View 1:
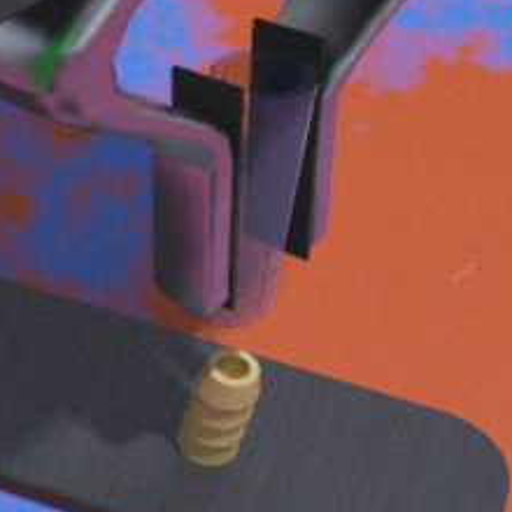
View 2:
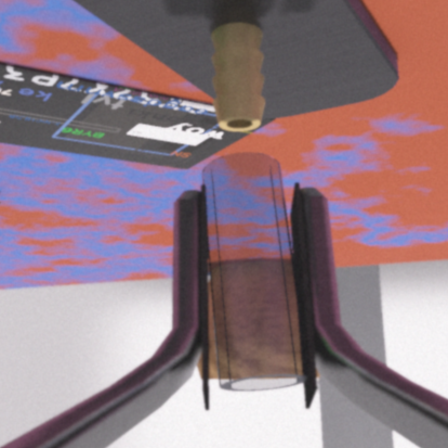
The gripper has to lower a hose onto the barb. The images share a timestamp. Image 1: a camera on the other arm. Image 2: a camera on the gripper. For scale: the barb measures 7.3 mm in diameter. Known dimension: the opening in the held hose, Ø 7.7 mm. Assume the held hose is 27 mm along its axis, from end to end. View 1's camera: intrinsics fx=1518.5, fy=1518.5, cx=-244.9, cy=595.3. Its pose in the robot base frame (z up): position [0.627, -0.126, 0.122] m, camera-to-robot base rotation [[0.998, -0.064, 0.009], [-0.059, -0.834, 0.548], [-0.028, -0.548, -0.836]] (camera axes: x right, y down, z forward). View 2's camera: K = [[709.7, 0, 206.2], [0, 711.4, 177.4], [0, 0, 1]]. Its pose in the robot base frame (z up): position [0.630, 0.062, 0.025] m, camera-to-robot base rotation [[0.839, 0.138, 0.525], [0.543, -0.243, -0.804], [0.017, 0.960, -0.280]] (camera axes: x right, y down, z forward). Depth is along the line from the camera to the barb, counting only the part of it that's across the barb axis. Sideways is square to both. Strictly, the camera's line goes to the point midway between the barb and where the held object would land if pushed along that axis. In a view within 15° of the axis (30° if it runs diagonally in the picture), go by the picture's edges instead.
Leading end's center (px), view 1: (223, 301)
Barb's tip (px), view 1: (233, 367)
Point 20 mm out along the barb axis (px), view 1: (279, 236)
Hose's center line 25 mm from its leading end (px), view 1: (260, 93)
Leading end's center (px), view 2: (241, 169)
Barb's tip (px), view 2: (239, 124)
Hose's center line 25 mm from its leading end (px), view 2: (262, 365)
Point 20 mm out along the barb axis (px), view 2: (244, 268)
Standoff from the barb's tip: 7.7 mm
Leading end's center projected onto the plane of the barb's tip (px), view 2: (239, 114)
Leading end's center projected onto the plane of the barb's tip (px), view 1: (208, 348)
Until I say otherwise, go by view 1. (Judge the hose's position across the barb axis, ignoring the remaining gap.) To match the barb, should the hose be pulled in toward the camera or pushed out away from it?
Pulled in
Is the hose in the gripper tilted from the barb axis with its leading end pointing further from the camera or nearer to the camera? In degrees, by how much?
Nearer, 8 degrees
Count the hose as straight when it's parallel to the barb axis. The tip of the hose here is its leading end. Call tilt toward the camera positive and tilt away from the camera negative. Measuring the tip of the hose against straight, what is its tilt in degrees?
+8°
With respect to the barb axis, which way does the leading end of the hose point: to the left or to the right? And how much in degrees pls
Right, 6 degrees
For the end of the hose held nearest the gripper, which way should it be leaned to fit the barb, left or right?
right
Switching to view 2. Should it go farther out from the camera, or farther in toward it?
Farther out from the camera, 3.8 mm.
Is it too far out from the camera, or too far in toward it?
Too far in toward the camera, 3.8 mm.
